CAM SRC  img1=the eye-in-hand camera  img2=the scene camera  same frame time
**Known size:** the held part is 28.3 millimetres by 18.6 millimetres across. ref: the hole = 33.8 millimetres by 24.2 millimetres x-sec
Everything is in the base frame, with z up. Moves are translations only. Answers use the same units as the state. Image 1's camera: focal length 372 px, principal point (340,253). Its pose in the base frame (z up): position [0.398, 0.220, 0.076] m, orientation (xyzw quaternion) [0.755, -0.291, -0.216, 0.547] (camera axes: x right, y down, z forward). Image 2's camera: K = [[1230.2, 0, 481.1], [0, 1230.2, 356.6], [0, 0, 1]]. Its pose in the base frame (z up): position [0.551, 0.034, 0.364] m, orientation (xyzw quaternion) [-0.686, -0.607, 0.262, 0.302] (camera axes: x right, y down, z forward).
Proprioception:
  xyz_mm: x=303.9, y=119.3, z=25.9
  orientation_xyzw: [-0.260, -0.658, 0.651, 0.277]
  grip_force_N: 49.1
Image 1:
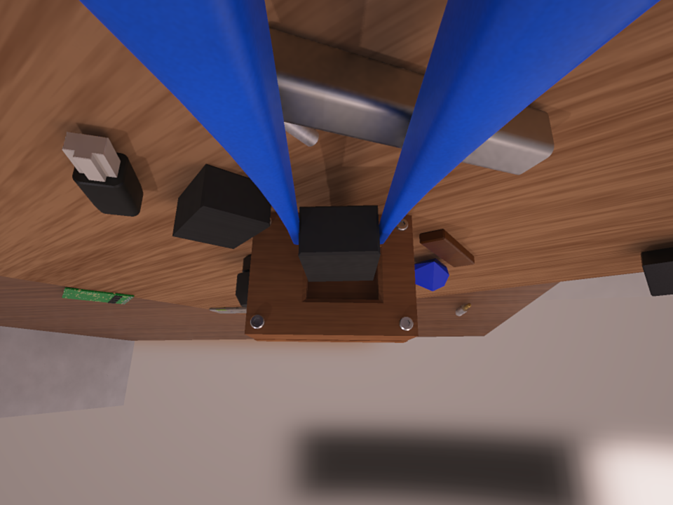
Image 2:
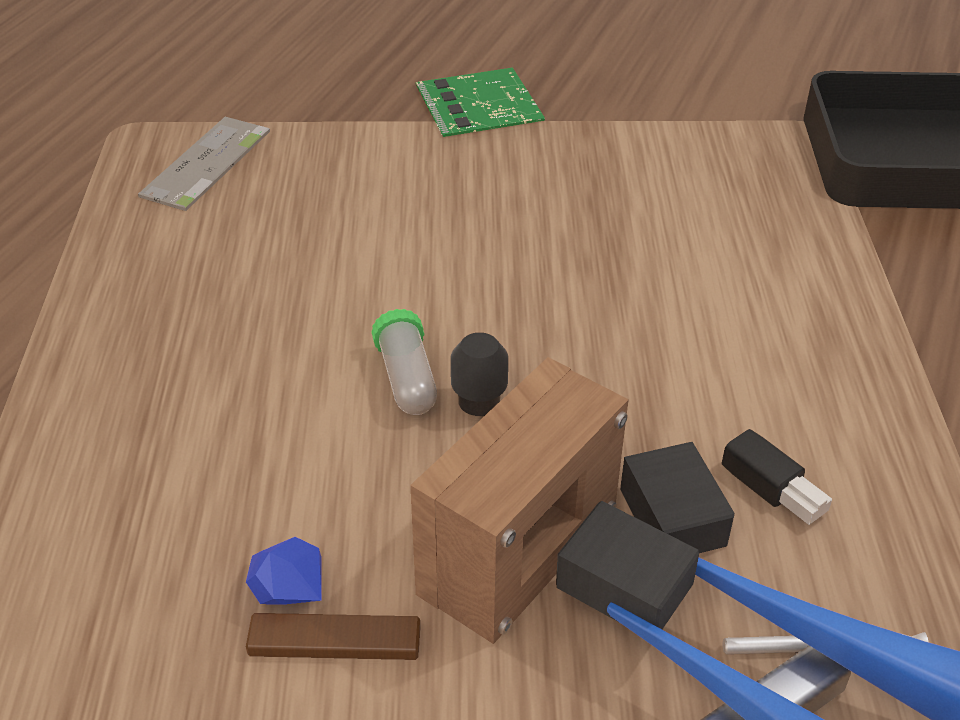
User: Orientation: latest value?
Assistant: [-0.260, -0.658, 0.651, 0.277]

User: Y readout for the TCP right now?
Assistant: 119.3

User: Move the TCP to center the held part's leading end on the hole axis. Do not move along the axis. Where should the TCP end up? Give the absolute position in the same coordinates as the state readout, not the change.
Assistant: x=305.0, y=118.2, z=28.9
